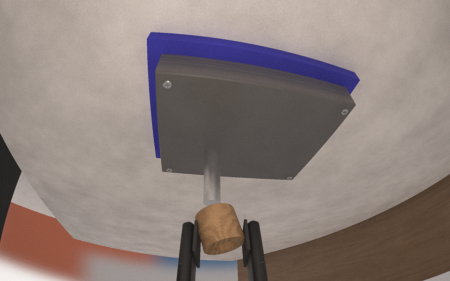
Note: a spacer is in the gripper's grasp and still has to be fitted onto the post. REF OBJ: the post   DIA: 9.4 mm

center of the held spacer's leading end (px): (214,213)
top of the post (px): (212,203)
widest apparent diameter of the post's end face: 18 px
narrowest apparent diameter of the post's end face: 6 px
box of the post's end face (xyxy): [203, 200, 220, 206]
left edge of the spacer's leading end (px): (195,218)
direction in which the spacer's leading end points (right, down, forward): [-0.28, -0.66, 0.70]
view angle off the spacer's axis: 62.0 deg
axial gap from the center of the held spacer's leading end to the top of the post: 6 mm
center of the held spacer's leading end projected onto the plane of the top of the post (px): (214,203)
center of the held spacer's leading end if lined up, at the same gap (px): (212,213)
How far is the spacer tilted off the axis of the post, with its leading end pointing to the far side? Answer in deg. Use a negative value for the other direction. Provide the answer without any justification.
11.2
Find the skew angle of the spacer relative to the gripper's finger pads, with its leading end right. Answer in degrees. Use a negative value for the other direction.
-15.2
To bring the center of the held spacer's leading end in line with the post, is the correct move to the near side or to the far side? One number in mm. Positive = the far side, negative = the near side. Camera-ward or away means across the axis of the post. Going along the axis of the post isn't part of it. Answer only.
0
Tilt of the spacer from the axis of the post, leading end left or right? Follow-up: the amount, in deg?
14.8 deg left
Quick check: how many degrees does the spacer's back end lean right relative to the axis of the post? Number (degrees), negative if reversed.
14.8
